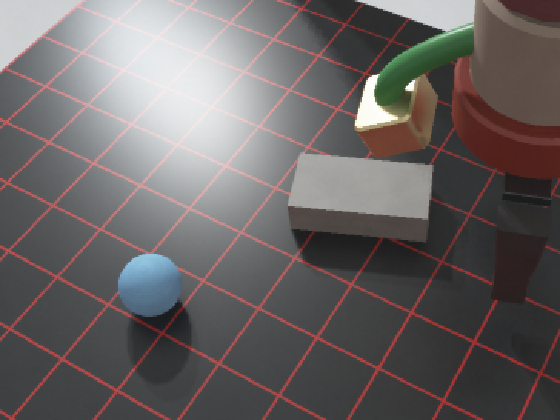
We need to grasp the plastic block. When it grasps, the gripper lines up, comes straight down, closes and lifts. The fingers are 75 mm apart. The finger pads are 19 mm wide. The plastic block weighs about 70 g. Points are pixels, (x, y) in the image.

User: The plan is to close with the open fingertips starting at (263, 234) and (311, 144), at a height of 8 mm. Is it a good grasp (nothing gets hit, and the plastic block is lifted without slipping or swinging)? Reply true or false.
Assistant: false
